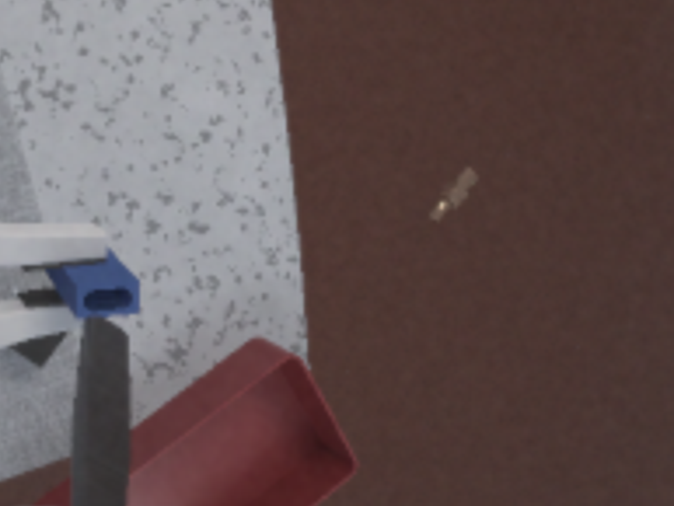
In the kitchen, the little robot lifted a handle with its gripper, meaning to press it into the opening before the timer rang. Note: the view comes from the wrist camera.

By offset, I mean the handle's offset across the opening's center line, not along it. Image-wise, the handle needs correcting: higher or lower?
Higher
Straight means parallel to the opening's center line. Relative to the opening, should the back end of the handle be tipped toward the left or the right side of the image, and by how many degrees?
Toward the right side, 16 degrees
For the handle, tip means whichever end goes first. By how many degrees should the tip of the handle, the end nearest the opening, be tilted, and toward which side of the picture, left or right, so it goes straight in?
16° to the left
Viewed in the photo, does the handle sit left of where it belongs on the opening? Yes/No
Yes
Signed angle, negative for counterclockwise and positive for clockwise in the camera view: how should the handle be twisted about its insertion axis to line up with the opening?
-30°
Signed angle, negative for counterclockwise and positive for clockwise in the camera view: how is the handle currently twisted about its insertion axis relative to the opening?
30°
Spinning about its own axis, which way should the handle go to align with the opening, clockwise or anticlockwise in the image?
It should go anticlockwise.
